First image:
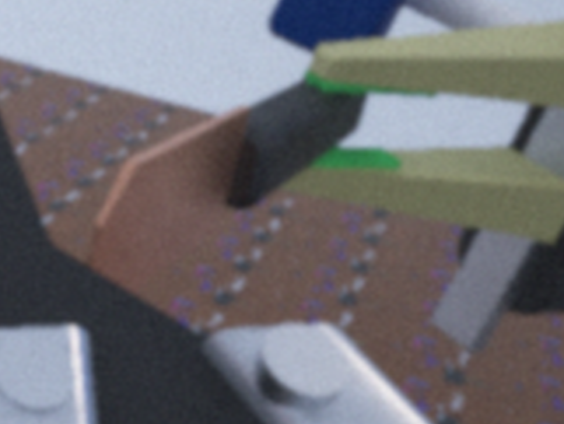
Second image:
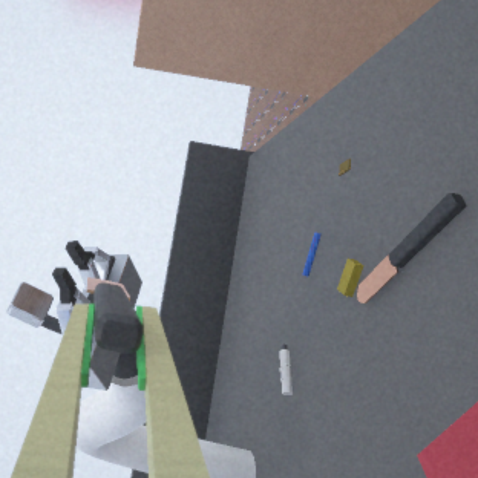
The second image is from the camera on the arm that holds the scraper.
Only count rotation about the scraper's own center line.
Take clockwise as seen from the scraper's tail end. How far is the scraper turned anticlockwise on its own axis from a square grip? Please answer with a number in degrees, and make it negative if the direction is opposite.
-9
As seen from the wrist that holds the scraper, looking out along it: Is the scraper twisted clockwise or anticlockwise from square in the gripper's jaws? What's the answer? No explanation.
clockwise
